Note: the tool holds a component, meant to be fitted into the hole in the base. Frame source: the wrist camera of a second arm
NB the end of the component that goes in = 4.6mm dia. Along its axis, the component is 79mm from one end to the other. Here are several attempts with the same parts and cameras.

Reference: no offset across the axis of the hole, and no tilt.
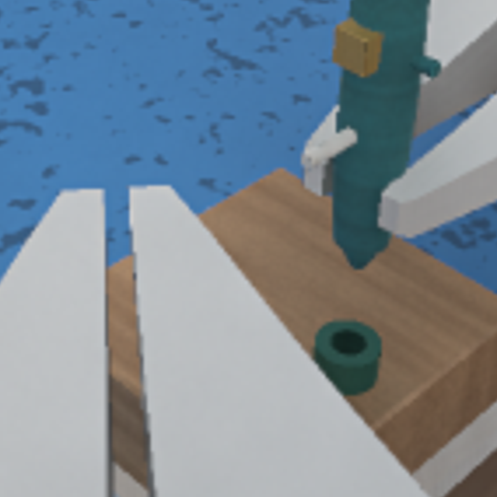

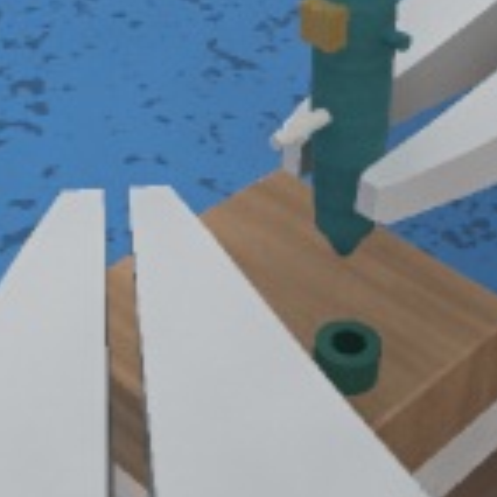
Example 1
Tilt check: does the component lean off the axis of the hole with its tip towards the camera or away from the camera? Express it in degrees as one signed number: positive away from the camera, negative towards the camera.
0
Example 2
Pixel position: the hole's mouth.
[348, 342]
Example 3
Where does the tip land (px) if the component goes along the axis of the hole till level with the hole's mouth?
[331, 357]
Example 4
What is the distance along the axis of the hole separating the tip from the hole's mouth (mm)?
19.3

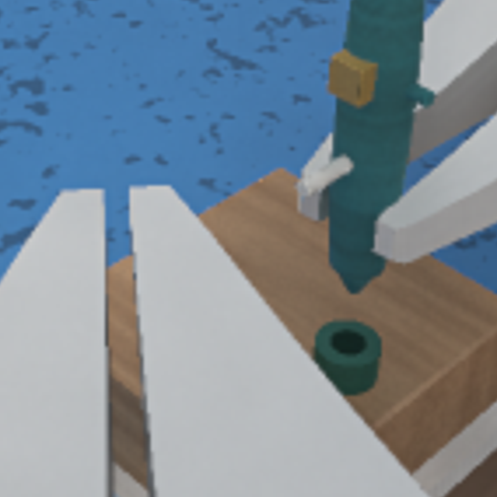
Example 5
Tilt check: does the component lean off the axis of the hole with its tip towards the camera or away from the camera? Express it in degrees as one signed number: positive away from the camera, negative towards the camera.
0
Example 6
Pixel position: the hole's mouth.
[348, 342]
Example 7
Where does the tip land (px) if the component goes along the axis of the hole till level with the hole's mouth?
[347, 342]
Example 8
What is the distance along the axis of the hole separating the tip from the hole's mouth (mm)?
10.2

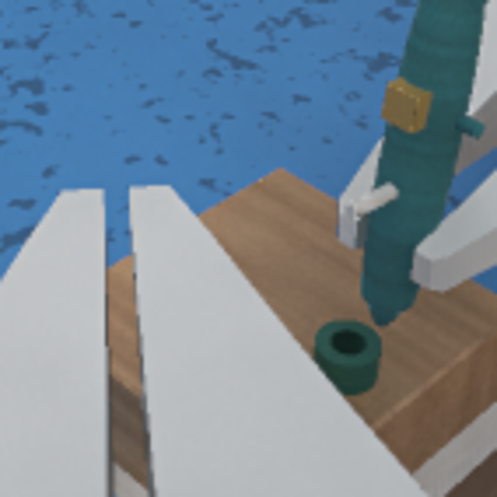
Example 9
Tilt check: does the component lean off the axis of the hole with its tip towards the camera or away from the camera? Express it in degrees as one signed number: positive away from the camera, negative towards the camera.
-6
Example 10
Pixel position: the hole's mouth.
[348, 342]
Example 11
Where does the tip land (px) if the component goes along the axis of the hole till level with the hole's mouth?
[377, 347]
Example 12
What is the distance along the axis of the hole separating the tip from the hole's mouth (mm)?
4.8

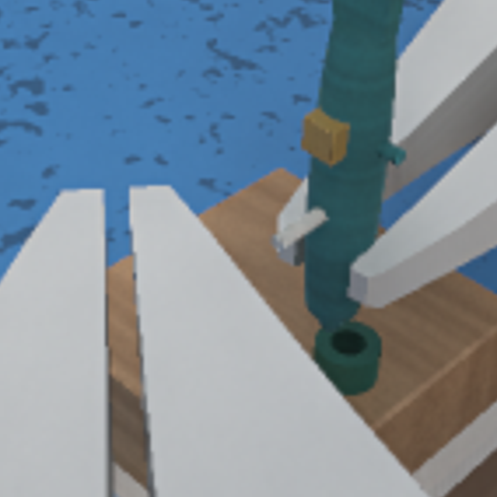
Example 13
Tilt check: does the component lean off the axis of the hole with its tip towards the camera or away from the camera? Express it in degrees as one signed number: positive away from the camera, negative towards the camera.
2
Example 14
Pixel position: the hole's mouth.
[348, 342]
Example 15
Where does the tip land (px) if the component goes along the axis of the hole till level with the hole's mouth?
[328, 341]
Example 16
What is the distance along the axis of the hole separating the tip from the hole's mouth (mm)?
2.7
